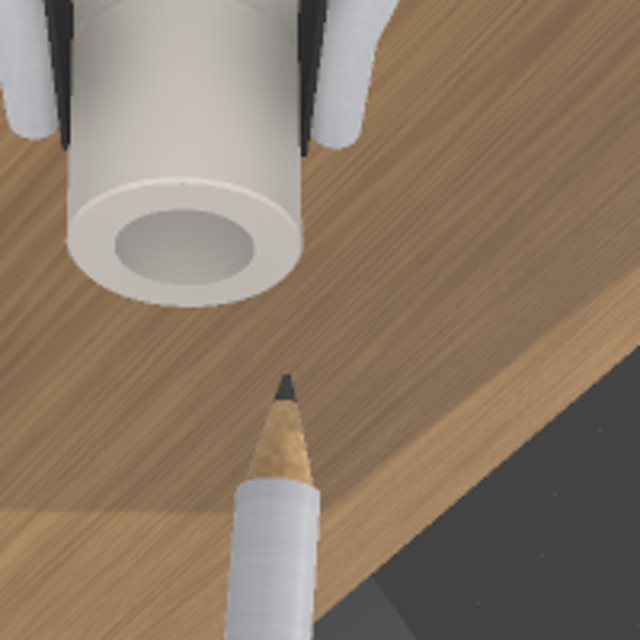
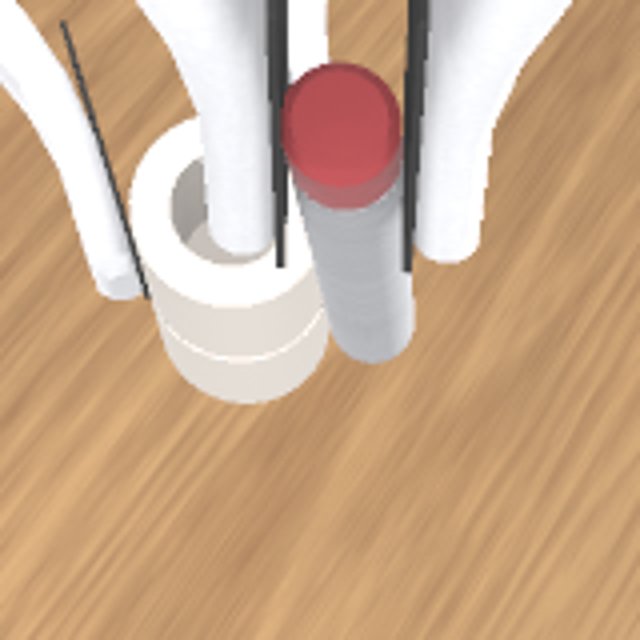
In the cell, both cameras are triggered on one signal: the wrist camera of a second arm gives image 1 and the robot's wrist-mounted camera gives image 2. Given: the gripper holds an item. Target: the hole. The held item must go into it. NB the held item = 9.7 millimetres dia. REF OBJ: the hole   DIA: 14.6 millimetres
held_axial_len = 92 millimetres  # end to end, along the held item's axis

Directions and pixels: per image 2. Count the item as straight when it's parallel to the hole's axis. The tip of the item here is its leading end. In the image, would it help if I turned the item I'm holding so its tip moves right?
No
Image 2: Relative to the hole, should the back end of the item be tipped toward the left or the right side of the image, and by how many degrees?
Toward the right side, 3 degrees
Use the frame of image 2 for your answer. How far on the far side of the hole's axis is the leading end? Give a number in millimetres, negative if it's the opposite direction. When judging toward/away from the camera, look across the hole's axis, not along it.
-18
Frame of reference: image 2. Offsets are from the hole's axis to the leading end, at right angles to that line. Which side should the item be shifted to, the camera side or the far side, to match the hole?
The far side, 18 mm.
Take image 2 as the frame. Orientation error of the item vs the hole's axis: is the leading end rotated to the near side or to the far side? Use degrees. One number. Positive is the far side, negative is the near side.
6
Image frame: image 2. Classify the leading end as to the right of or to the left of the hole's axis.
Right
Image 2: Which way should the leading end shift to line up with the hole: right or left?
Left
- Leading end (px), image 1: (286, 375)
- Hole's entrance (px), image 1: (185, 248)
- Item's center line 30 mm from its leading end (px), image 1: (269, 622)
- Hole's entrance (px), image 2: (229, 208)
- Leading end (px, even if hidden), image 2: (376, 345)
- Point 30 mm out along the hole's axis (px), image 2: (215, 109)
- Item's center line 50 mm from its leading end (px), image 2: (360, 247)
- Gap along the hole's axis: 3 mm
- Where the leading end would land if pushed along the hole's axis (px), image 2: (375, 351)
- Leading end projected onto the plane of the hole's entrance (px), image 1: (286, 353)
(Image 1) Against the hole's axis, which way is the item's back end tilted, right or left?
Left
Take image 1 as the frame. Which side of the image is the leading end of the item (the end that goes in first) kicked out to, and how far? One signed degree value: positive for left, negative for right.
-5°
